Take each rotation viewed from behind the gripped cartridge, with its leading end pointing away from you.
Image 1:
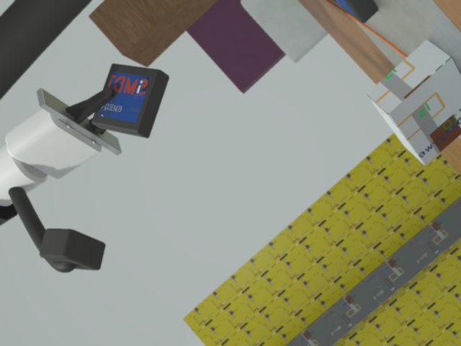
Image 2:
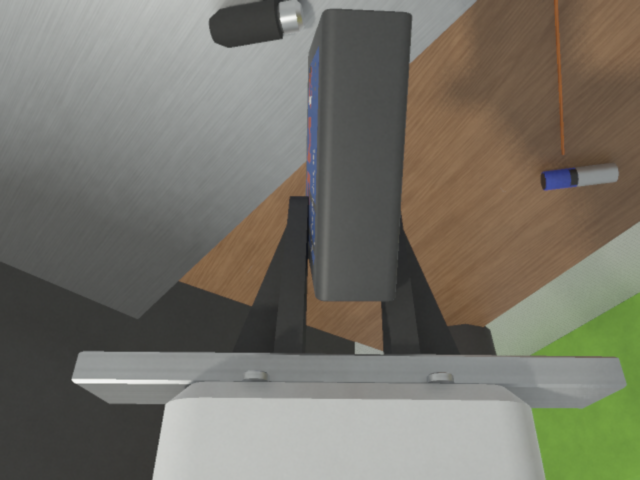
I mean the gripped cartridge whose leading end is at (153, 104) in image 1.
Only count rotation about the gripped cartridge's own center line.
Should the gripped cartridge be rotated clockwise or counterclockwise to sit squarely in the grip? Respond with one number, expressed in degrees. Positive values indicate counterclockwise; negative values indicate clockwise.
5
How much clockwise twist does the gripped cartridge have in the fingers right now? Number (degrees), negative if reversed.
5
